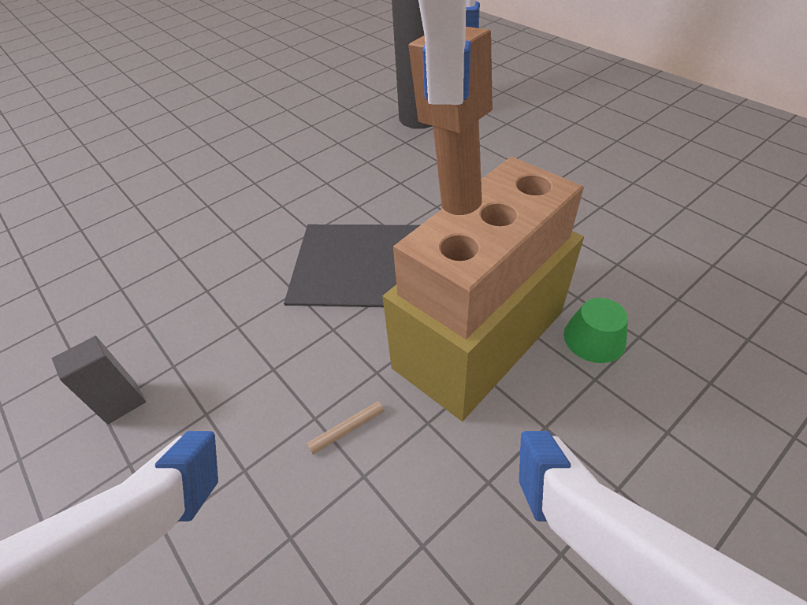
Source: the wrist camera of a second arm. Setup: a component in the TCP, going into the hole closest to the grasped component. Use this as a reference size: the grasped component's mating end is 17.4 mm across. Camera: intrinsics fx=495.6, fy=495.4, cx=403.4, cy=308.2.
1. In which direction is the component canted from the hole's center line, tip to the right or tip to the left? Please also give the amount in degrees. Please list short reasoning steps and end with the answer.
Tip at (461, 204)
30 mm back along its center line: (456, 140)
If it were straight, that would be at (464, 141)
The difference has a component of 7.9 px to the left
At about 2.6 px/mm, that's 7.9 / 2.6 = 3.0 mm
Its tail end leans asin(3.0 / 30) = 6° that way, so its tip points to the right
Answer: right, 6°

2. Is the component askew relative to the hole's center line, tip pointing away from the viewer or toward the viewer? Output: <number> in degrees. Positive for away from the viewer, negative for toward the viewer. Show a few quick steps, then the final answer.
If it were straight, the component would be seen about 52° from end-on
It's seen about 56° from end-on
Its tail end leans 56 - 52 = 4° away from the viewer, so its tip points toward the viewer
Answer: -4
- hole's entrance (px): (459, 246)
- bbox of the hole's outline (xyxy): [440, 234, 478, 259]
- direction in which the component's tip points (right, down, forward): [0.14, 0.69, 0.71]
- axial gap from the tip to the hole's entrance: 22.9 mm
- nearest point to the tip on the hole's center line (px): (461, 207)
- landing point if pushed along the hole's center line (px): (459, 244)
